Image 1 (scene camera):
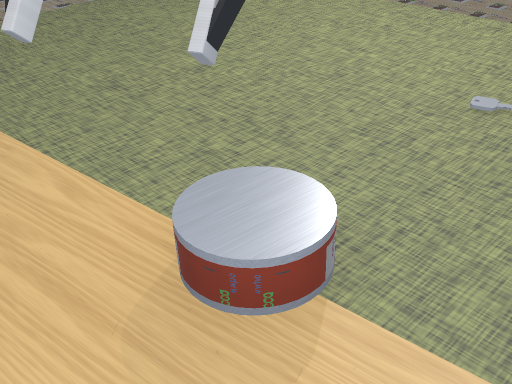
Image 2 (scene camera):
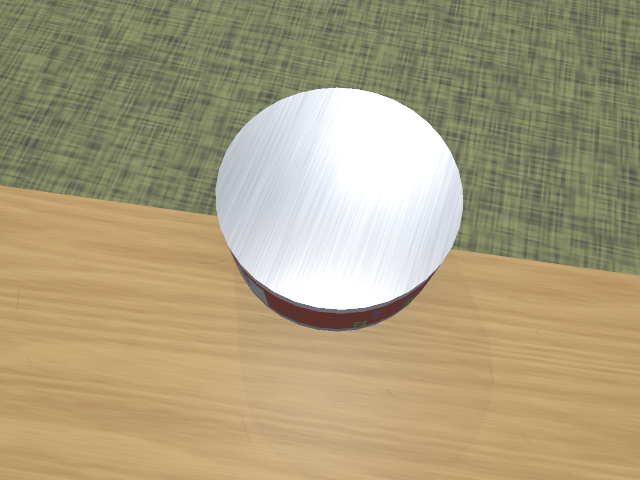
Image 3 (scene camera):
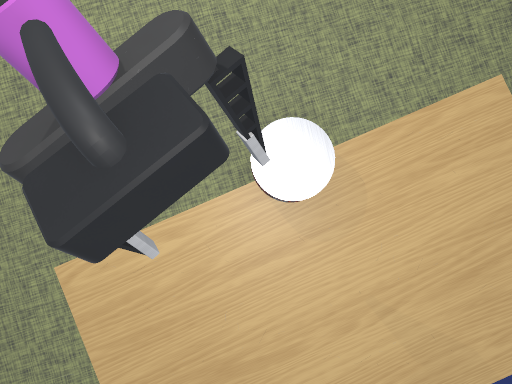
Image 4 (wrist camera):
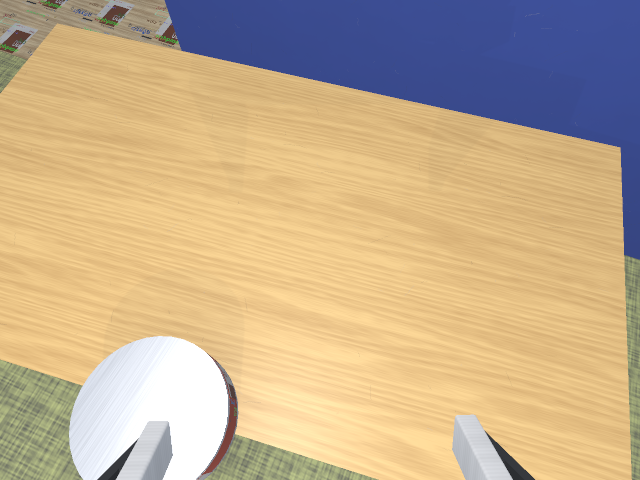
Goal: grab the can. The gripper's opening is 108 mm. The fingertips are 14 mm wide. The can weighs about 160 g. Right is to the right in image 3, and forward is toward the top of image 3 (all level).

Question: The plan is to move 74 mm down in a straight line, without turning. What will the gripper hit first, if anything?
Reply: The can
